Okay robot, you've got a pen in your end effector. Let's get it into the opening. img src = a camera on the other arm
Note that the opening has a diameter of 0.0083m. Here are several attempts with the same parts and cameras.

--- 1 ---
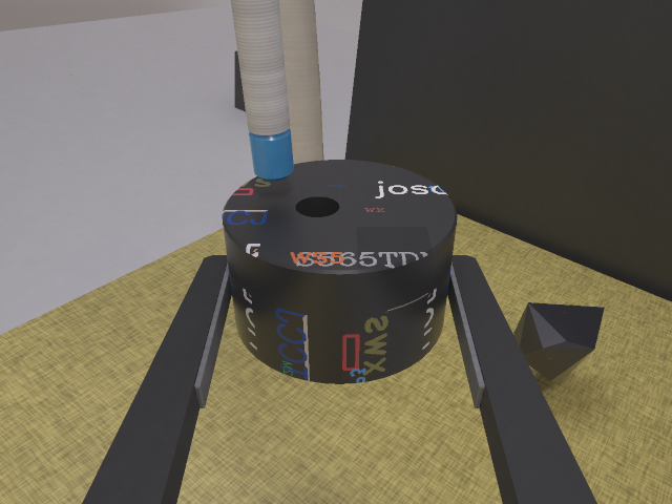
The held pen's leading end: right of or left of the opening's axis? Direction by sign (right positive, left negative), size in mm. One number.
-7.9
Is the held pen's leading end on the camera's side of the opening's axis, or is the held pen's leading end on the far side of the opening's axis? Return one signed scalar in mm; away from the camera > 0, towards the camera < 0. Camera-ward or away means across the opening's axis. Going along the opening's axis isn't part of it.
6.1
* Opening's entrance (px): (317, 206)
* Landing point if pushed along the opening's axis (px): (275, 193)
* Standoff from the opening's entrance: 4.2 mm

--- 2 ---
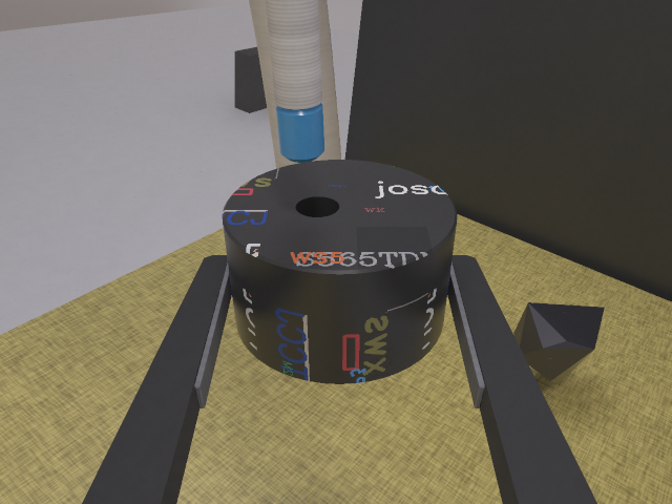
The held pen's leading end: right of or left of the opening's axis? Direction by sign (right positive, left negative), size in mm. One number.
-2.4
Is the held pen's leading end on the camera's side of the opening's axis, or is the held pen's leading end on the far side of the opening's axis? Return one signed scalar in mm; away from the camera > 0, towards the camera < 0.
-3.2
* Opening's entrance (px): (317, 206)
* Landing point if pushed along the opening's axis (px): (305, 215)
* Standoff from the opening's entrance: 11.8 mm

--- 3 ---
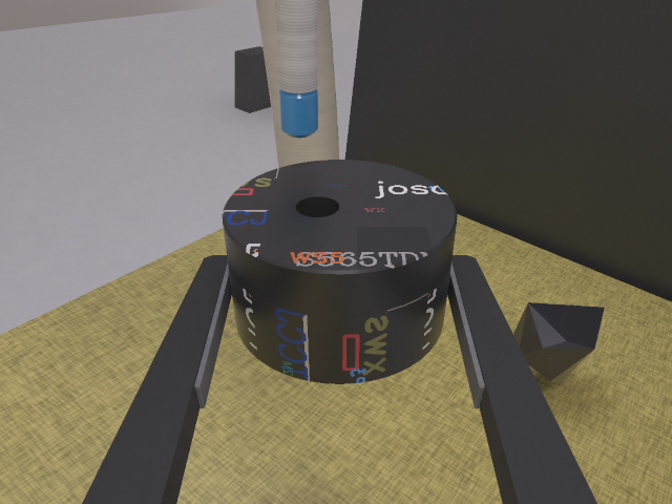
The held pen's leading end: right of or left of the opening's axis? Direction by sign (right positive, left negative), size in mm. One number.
-3.1
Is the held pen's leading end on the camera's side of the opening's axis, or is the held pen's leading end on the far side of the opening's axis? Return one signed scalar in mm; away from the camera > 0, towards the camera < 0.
18.7
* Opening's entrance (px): (317, 206)
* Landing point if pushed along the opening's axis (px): (300, 166)
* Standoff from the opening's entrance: 7.7 mm

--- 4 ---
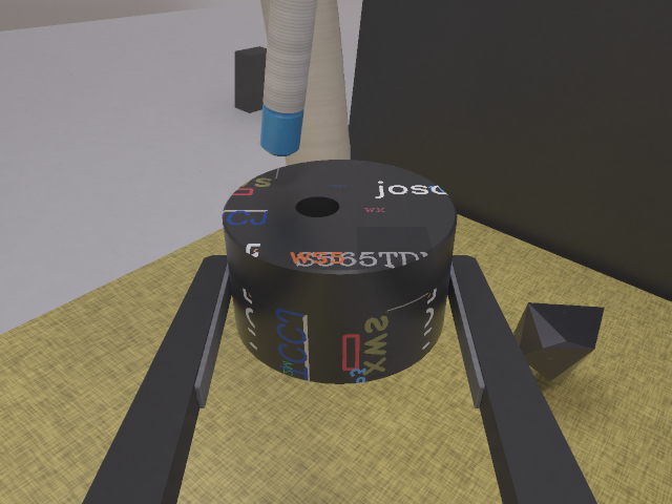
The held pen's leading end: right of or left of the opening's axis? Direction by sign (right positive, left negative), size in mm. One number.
-6.8
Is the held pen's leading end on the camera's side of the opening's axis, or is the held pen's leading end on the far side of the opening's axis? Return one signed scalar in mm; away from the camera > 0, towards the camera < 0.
10.0
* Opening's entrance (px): (317, 206)
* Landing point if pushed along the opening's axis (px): (281, 184)
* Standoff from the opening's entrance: 7.8 mm

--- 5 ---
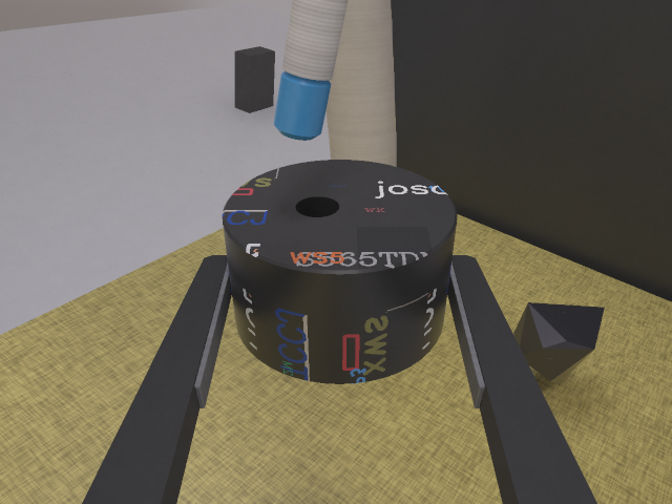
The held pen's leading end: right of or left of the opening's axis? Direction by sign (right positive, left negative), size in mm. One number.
-3.2
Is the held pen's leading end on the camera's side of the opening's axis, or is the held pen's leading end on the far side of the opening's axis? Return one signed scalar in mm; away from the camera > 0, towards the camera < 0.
-8.6
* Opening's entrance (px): (317, 206)
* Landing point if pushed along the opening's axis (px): (300, 230)
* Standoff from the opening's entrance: 17.8 mm

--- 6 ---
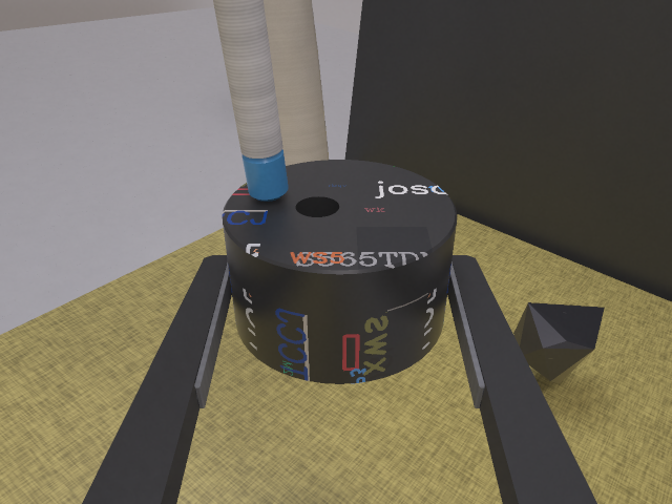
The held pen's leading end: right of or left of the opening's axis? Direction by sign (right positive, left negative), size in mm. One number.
-9.1
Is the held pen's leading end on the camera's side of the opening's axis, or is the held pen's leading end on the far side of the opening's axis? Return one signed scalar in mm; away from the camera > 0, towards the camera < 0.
4.6
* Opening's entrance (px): (317, 206)
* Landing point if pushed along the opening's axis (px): (269, 197)
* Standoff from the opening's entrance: 0.9 mm

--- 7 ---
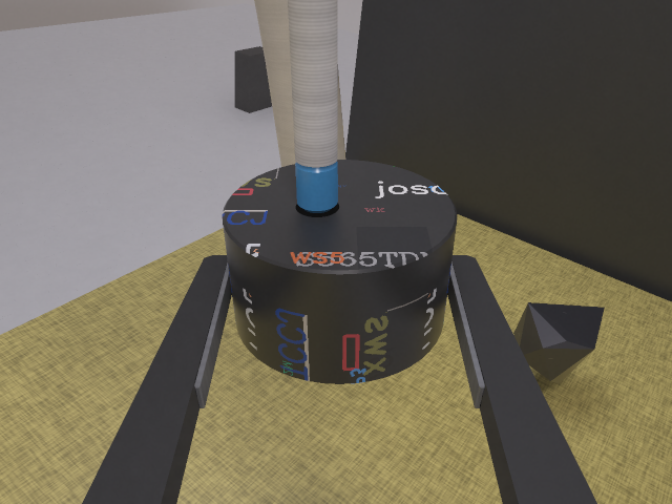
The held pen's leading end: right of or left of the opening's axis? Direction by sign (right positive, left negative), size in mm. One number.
0.0
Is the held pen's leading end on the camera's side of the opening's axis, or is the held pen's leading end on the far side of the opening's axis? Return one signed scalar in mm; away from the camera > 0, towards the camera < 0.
0.0
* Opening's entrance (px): (317, 206)
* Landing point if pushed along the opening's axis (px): (317, 206)
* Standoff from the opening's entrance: 0.1 mm

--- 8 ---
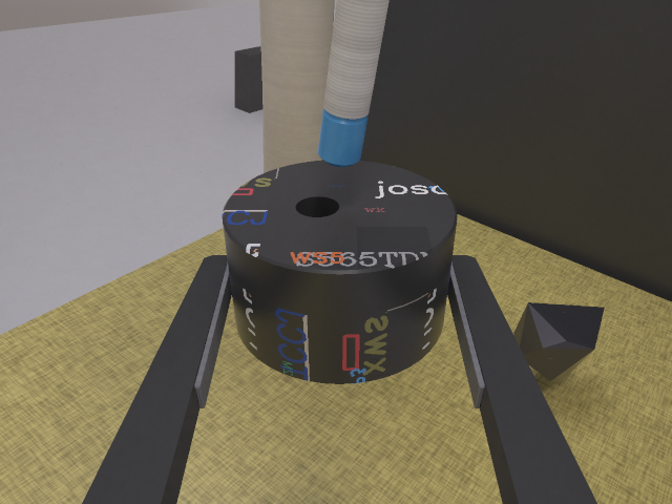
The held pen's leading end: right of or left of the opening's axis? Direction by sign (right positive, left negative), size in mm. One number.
4.0
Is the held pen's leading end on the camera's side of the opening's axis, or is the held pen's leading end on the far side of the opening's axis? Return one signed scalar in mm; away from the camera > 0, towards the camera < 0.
-0.8
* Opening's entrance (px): (317, 206)
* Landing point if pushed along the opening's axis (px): (338, 208)
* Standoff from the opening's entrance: 10.0 mm
